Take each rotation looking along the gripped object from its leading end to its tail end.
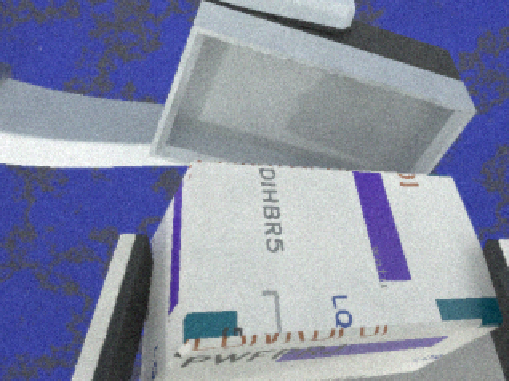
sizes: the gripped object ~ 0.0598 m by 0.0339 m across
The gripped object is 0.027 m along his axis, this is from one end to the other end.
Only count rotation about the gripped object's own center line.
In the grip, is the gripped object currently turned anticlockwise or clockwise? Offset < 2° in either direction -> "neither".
Anticlockwise
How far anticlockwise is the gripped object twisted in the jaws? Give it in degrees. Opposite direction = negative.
+22
